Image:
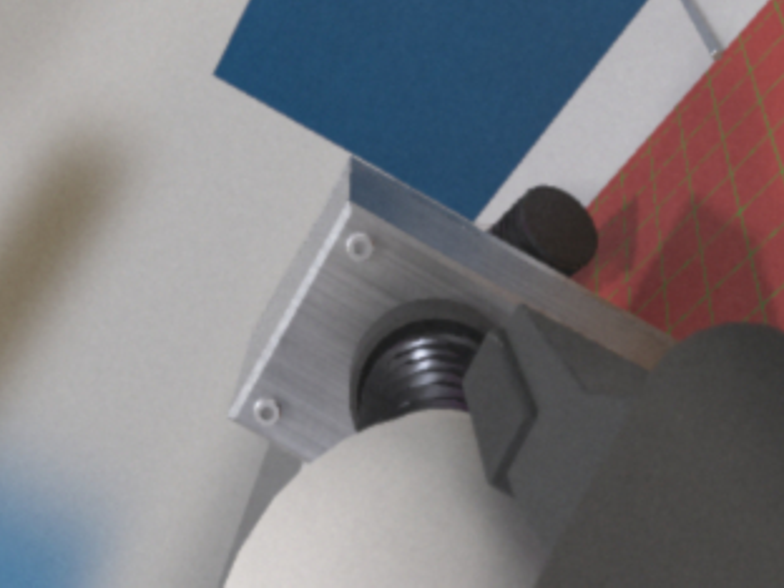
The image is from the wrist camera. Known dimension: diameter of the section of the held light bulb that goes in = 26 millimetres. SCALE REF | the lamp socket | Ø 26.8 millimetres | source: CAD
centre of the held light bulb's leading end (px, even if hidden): (439, 404)
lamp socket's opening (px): (436, 398)
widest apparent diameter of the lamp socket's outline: 161 px
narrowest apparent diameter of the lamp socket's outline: 157 px
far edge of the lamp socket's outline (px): (450, 476)
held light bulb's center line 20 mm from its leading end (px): (443, 477)
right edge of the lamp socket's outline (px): (515, 384)
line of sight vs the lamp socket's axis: 26.4°
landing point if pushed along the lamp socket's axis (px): (438, 399)

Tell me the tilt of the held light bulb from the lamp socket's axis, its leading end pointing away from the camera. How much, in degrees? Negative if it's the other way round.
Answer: -0.6

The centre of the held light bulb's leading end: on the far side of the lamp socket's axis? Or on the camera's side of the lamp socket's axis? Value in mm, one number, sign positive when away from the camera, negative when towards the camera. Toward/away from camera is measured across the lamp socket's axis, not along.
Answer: 0

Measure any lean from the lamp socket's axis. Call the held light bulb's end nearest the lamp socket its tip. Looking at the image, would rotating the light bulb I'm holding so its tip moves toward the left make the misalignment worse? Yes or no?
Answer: No
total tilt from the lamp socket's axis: 3.7°
